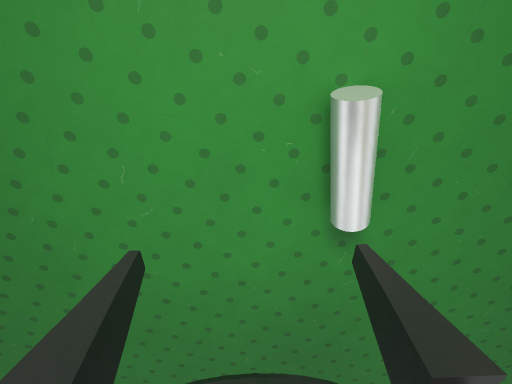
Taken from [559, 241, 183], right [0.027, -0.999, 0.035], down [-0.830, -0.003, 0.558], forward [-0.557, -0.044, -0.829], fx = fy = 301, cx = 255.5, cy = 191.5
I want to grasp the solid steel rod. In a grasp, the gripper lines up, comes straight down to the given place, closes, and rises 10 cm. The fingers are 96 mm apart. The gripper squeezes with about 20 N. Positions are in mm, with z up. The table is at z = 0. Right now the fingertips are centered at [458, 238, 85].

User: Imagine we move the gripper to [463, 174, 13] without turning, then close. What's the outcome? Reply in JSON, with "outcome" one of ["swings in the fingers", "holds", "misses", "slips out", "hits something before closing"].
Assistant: {"outcome": "holds"}
